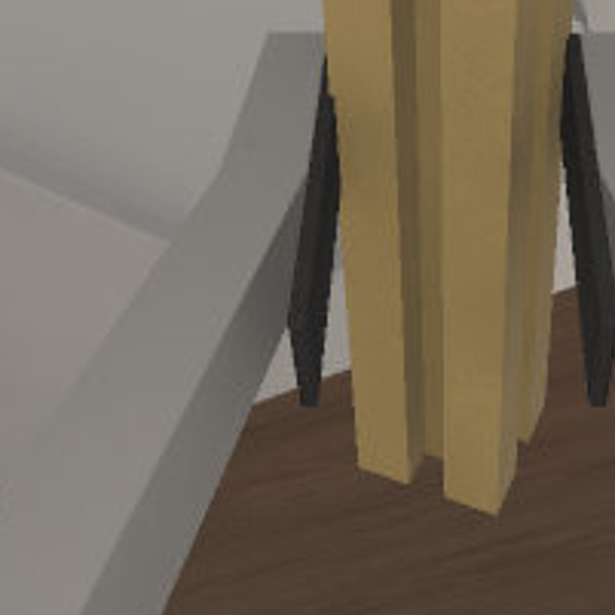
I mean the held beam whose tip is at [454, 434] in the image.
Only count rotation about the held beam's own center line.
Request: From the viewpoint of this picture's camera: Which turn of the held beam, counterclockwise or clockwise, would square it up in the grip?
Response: counterclockwise
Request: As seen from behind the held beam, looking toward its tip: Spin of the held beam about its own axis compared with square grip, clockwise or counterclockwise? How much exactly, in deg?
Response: clockwise, 22°
